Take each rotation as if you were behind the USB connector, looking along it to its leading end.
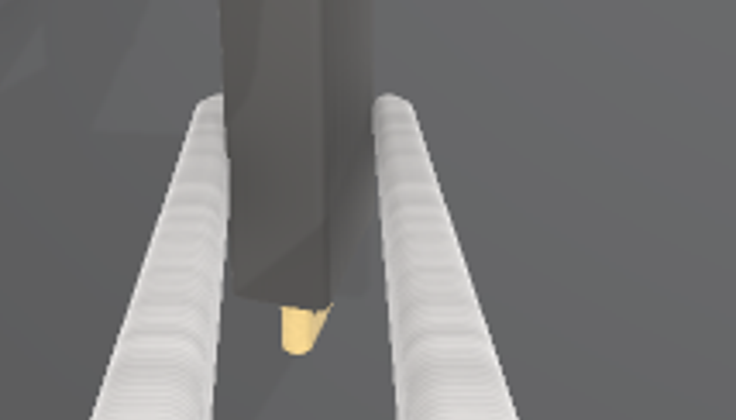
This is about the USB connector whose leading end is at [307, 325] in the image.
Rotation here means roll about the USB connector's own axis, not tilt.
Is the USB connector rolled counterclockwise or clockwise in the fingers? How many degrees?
clockwise, 17°
